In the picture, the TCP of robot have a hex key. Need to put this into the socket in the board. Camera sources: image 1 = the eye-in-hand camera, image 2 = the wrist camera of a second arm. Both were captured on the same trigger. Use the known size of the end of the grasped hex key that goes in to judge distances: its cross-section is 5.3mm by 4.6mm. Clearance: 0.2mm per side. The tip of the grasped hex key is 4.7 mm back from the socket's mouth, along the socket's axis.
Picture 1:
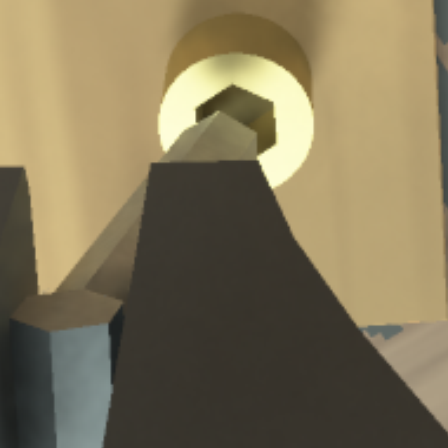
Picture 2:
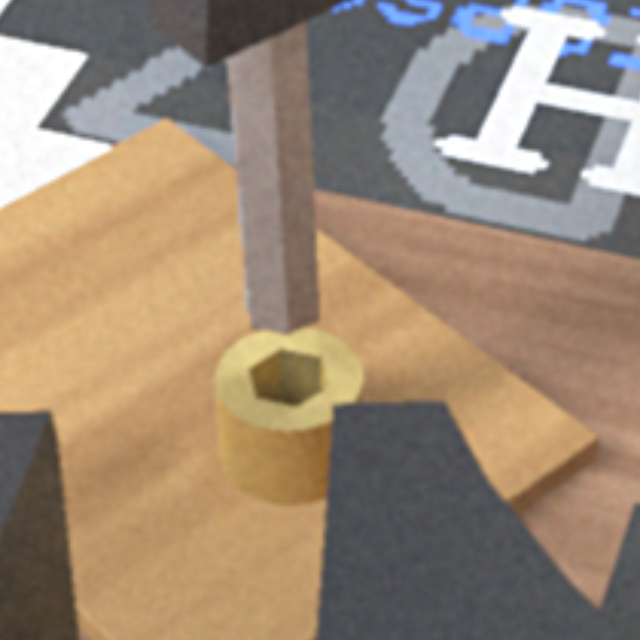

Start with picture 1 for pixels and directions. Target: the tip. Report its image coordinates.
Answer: [221, 150]

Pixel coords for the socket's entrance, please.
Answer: [236, 126]

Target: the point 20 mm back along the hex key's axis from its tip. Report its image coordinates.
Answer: [140, 264]

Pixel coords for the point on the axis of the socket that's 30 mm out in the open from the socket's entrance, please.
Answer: [224, 362]

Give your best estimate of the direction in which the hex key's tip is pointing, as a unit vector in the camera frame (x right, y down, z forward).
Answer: [0.19, -0.33, 0.93]

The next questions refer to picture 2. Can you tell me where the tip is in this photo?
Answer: [283, 317]

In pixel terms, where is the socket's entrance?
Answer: [288, 377]

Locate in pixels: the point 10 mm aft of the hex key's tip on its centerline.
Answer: [274, 180]

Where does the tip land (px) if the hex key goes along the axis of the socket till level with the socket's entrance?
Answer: [285, 368]

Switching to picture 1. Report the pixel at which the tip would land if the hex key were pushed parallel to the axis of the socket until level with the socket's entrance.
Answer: [223, 121]

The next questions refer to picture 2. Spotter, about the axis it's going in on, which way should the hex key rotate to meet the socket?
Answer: Counterclockwise

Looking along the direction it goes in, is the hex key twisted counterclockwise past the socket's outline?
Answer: No.

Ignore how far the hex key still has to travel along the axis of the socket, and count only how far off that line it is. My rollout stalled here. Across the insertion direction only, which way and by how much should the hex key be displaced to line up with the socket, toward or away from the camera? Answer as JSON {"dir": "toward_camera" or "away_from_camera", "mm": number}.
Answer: {"dir": "toward_camera", "mm": 0.8}

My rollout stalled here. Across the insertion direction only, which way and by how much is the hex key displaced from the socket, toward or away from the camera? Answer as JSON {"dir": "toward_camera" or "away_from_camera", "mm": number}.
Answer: {"dir": "away_from_camera", "mm": 0.8}

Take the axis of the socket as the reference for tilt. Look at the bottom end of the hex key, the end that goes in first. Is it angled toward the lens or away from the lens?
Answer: toward

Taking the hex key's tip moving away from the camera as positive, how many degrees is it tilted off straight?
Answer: -12.3°

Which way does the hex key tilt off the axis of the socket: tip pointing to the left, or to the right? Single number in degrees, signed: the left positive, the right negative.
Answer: -0.8

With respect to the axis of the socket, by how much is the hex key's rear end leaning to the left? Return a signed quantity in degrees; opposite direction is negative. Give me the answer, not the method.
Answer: 0.8
